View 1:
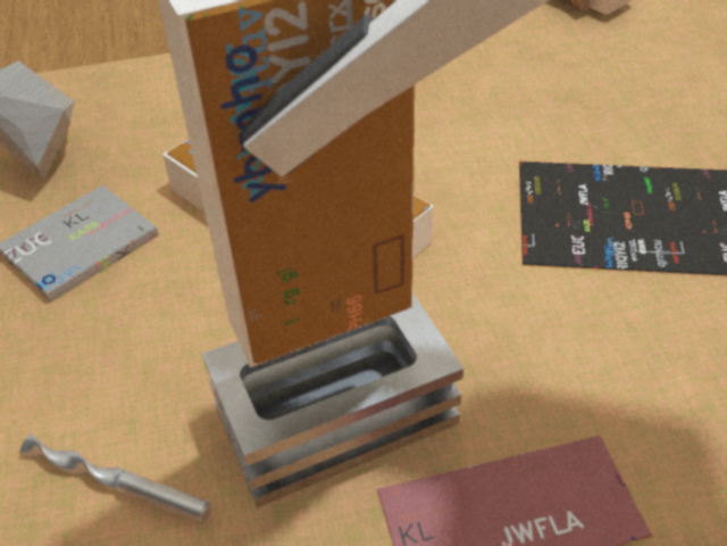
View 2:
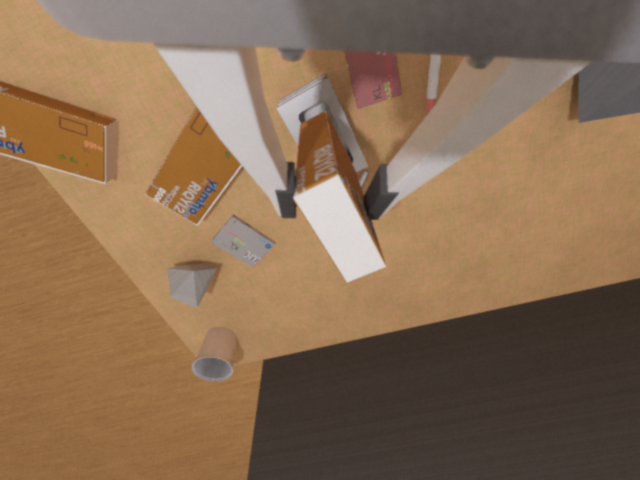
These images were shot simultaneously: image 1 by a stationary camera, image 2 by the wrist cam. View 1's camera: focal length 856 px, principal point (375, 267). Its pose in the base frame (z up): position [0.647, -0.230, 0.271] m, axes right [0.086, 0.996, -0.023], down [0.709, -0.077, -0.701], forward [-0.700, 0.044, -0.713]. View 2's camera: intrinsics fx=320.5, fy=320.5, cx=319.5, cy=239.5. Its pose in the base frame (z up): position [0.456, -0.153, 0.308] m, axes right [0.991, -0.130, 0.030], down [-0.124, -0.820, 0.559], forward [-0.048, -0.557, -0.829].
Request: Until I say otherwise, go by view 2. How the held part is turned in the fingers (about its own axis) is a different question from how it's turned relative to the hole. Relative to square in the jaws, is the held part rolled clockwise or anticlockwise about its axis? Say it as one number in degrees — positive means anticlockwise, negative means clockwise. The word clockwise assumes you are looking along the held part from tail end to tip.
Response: 30

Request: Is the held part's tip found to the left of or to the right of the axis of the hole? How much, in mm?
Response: Right, 0.2 mm

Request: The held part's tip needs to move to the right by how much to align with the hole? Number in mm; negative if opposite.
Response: -0.2

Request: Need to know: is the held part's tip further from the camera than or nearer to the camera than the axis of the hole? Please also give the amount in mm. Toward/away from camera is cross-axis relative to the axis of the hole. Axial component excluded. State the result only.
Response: Further, 0.6 mm

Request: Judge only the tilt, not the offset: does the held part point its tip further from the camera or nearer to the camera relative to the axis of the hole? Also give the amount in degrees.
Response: 0°

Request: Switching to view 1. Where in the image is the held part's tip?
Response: (322, 313)

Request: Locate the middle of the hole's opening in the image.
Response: (328, 364)

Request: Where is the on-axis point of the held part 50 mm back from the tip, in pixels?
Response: (310, 197)

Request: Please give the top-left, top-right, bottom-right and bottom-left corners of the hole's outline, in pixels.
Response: (235, 367), (389, 311), (421, 361), (261, 424)

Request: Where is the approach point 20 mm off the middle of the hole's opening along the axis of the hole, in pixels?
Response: (325, 327)

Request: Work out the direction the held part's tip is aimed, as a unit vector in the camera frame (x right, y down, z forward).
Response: [0.02, 0.70, 0.71]

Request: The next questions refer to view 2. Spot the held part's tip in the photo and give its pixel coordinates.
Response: (329, 150)

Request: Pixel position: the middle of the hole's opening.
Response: (327, 139)

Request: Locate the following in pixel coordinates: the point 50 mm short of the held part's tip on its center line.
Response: (333, 175)

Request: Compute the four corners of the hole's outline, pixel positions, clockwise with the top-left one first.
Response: (296, 114), (324, 98), (355, 162), (328, 175)

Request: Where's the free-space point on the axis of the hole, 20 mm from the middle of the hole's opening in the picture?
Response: (328, 147)

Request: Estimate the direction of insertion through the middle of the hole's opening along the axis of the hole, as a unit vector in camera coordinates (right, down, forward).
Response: [-0.03, -0.56, 0.83]

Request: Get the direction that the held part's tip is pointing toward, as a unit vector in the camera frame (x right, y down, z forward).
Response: [-0.03, -0.56, 0.83]

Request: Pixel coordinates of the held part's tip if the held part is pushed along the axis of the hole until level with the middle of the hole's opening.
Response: (327, 140)

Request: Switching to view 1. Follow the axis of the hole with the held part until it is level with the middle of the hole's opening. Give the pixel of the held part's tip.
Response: (327, 365)

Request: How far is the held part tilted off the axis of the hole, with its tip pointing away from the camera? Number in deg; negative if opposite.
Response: 0

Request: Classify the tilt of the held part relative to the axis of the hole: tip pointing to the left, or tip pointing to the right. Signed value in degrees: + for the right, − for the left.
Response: 0
